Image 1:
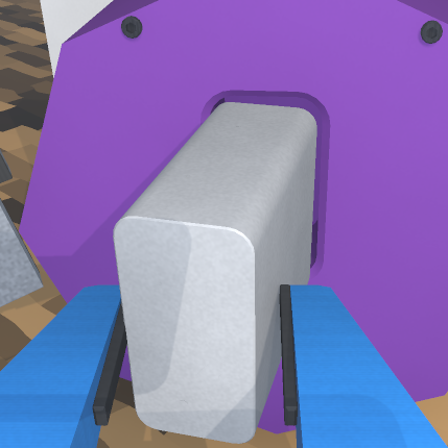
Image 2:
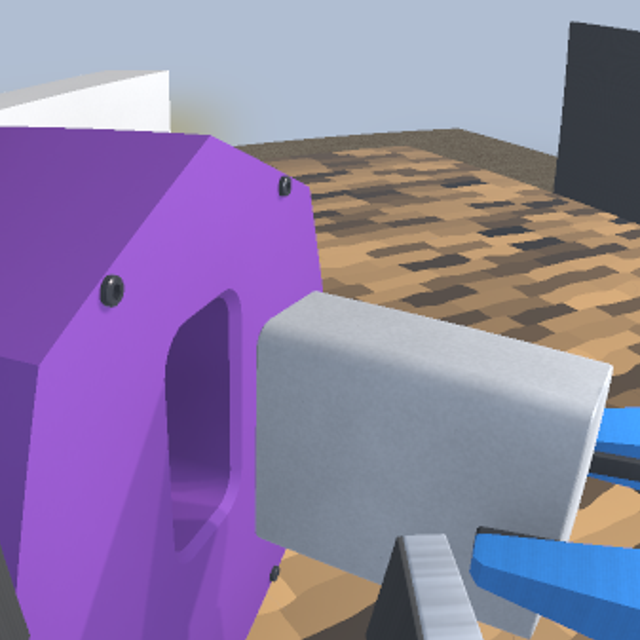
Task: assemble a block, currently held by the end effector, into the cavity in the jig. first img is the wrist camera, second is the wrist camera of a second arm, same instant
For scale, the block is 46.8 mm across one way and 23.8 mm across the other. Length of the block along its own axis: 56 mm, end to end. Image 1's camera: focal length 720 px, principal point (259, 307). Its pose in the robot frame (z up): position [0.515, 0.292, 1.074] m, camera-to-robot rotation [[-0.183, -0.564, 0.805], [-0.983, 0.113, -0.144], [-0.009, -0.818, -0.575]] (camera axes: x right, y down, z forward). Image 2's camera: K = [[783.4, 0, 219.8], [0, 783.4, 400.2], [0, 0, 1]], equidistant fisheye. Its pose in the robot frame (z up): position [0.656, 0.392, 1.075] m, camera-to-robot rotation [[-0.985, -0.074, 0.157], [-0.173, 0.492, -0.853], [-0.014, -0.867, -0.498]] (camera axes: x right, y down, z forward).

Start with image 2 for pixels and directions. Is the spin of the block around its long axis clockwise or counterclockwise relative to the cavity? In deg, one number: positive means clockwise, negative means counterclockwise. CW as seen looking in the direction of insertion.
+0.6
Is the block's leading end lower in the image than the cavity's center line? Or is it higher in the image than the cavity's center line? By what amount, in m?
0.006 m higher
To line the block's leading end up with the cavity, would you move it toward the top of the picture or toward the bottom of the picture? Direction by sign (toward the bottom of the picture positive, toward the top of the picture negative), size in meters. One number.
+0.006
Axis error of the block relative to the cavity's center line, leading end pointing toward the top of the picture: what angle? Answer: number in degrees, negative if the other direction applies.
+4.0
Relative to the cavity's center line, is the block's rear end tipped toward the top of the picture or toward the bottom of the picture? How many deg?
4.0 deg down
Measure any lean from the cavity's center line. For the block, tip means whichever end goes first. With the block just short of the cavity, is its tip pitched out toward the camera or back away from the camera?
Back away from the camera
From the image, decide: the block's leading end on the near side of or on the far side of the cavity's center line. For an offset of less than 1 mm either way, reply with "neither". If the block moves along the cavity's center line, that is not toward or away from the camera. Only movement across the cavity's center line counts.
near side
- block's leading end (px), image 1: (263, 201)
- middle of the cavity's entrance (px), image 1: (265, 195)
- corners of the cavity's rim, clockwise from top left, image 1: (207, 97), (323, 100), (315, 279), (216, 274)
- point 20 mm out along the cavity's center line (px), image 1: (257, 232)
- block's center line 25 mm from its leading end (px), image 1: (235, 252)
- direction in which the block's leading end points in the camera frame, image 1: [0.24, -0.55, 0.80]
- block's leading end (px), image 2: (287, 417)
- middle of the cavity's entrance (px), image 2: (208, 430)
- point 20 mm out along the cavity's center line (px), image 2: (300, 453)
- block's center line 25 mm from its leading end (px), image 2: (407, 455)
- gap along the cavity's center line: 0.017 m
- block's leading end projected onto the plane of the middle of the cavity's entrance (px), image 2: (210, 399)
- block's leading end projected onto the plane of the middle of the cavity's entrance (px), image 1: (270, 171)
